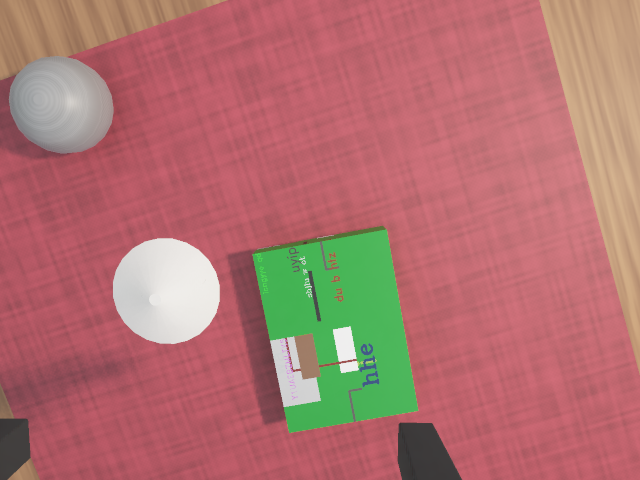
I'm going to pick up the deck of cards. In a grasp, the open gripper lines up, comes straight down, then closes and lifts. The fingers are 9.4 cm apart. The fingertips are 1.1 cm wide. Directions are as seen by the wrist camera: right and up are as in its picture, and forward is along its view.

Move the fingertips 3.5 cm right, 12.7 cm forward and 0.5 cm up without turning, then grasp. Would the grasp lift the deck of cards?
Yes.

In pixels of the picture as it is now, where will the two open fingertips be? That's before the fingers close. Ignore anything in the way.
(239, 333) and (431, 335)

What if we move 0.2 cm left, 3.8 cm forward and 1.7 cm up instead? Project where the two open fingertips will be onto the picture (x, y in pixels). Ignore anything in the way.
(85, 343) and (374, 345)

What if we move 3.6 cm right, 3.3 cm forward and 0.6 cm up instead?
(200, 381) and (498, 384)

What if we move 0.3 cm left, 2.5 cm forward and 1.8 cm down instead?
(65, 466) and (376, 470)
